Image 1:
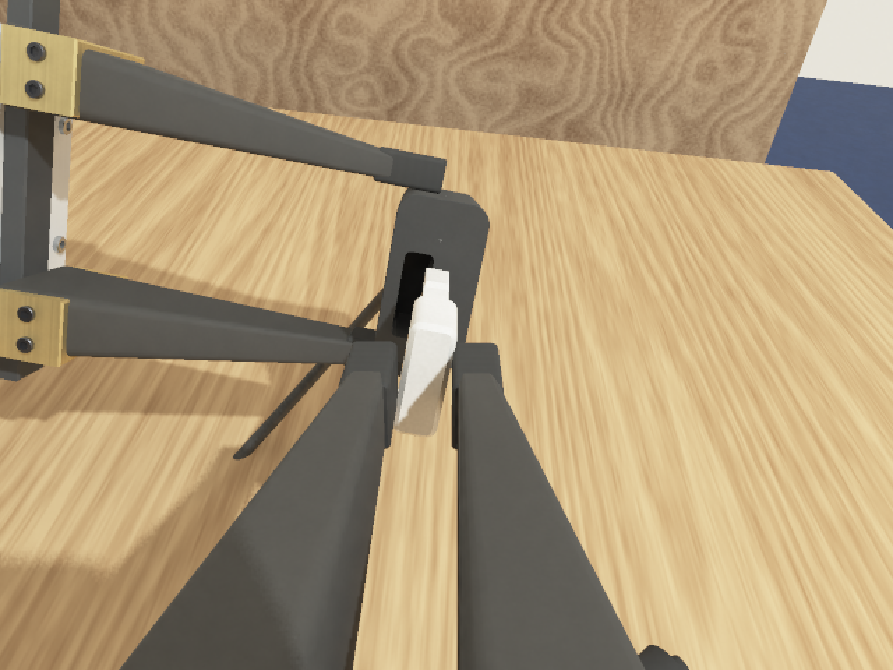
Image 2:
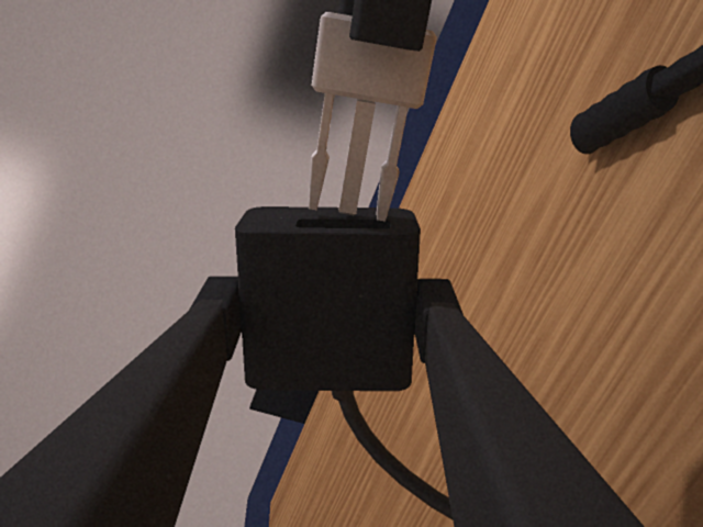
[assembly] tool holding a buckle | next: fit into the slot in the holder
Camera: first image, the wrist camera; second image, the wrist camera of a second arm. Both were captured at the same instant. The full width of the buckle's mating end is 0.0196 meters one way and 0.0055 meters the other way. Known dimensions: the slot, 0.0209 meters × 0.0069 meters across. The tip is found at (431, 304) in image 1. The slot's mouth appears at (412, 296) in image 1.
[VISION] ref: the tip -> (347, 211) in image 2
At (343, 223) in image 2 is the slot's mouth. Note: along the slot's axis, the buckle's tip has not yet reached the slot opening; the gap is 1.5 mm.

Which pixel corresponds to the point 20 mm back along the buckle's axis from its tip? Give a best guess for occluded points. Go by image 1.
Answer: (427, 339)

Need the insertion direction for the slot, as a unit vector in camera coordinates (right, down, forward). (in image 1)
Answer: [-0.02, -0.27, 0.96]

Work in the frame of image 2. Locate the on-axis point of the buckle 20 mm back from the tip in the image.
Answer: (362, 123)

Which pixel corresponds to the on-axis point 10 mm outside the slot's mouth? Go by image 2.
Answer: (343, 179)

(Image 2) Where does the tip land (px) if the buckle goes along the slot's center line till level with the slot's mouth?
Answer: (347, 218)

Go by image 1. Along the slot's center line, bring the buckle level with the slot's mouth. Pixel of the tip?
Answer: (430, 303)

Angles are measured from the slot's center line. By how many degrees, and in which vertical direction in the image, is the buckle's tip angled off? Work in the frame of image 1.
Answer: 8.5° up

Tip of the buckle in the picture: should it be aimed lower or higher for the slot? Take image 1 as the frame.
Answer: lower

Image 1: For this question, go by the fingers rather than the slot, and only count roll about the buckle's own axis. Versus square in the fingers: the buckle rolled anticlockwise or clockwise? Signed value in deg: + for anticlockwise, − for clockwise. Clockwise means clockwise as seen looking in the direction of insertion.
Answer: -10.4

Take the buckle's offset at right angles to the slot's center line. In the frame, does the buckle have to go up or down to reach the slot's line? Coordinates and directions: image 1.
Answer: It has to go up in the frame.

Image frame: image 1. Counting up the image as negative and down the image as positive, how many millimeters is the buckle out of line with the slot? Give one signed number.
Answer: +1.6 mm

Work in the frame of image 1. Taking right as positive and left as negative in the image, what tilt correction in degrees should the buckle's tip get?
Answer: -2.4°

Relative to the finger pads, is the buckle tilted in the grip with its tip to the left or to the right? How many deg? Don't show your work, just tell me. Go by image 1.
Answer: 0.0 degrees

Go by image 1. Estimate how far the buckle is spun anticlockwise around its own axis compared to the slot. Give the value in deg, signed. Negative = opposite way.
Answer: +0.1

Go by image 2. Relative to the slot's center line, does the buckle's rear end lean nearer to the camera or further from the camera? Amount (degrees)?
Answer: 0.8 degrees nearer
